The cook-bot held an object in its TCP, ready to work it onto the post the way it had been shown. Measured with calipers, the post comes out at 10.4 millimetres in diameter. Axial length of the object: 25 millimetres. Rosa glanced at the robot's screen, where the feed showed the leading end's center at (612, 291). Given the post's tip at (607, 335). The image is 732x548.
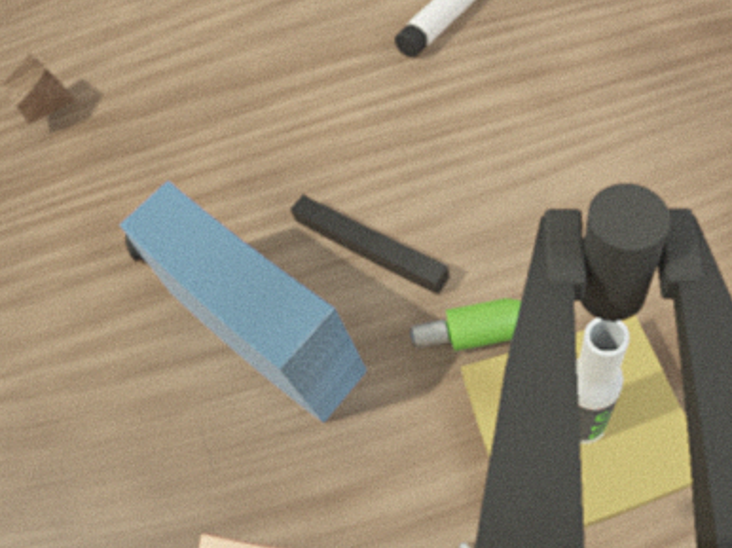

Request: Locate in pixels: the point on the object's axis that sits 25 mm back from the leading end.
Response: (629, 215)

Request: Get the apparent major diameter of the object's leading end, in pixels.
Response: 70 px

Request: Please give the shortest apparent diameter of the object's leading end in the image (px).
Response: 60 px

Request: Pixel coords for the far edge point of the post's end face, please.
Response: (611, 316)

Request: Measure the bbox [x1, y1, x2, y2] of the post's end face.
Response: [584, 316, 629, 355]

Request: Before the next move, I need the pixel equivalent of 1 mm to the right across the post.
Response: 4.3

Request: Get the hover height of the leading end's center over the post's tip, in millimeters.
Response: 29 mm

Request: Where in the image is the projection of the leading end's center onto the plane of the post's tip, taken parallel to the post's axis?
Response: (597, 352)

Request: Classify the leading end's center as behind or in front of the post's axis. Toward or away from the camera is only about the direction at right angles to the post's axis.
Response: in front

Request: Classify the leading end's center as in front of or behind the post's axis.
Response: in front

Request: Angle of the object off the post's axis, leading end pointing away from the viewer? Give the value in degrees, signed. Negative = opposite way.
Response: 0
